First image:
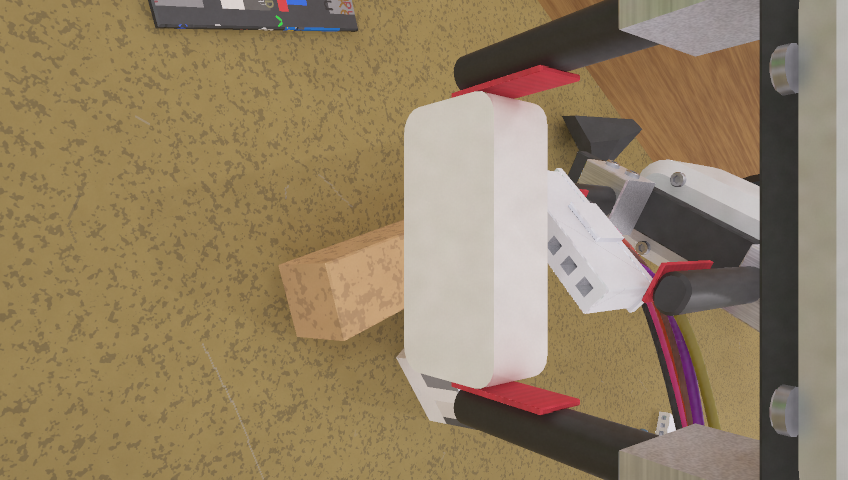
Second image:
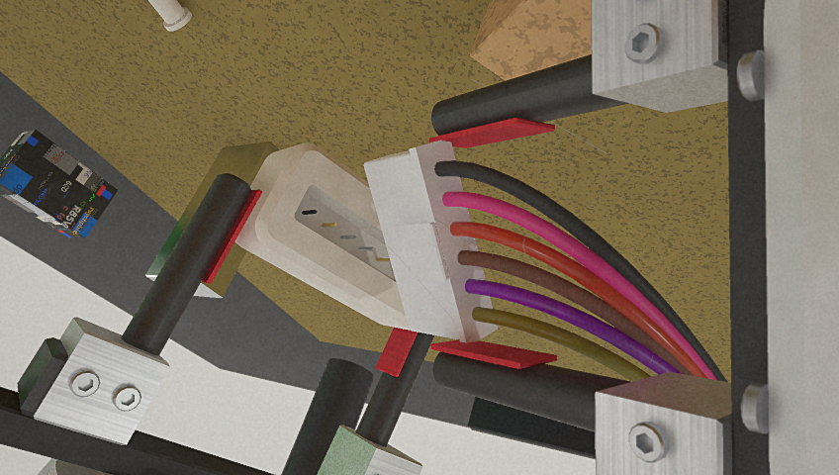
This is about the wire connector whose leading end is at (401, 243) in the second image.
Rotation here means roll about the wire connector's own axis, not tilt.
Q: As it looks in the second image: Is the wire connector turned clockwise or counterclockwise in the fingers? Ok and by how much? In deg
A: counterclockwise, 18.4°
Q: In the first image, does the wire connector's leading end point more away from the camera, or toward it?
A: toward
